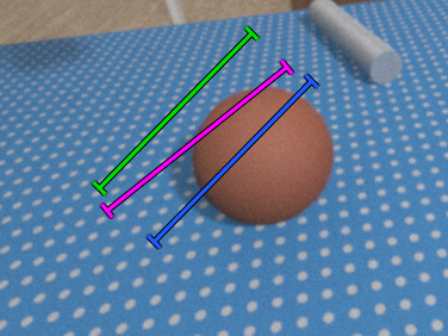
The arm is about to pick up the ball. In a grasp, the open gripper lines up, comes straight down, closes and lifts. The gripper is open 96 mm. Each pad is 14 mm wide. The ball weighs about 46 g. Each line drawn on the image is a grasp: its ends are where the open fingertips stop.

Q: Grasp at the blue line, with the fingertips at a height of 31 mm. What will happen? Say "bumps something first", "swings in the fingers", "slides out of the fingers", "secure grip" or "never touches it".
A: secure grip
